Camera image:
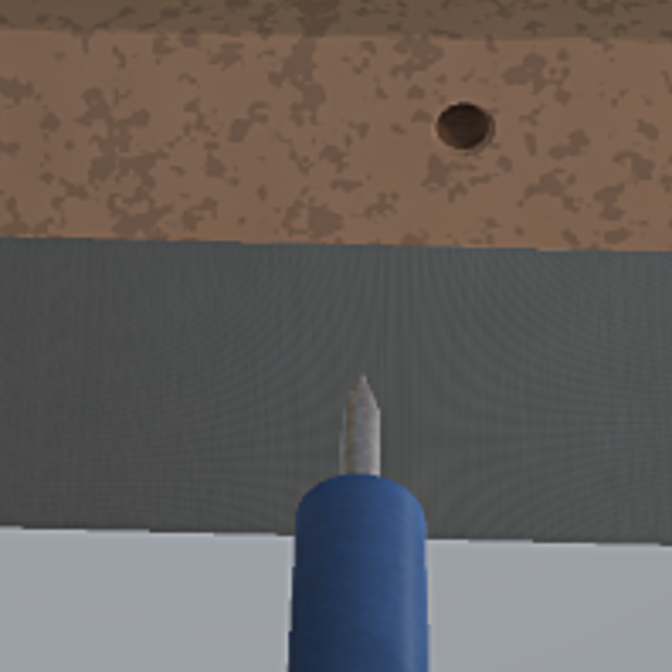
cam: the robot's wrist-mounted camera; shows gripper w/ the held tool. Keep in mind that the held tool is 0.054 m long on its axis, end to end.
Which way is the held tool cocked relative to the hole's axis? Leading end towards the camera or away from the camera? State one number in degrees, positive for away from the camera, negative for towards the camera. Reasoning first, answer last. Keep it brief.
If it were straight, the held tool would be seen about 39° from end-on
It's seen about 41° from end-on
Its back end leans 41 - 39 = 2° away from the camera, so its leading end points towards the camera
=> -2
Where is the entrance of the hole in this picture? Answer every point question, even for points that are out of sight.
x=463, y=129
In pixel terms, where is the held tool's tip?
x=361, y=376
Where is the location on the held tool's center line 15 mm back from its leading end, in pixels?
x=360, y=506
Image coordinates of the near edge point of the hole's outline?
x=461, y=106
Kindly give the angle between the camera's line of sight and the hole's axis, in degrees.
32
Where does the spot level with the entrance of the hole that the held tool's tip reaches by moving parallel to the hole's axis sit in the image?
x=350, y=133
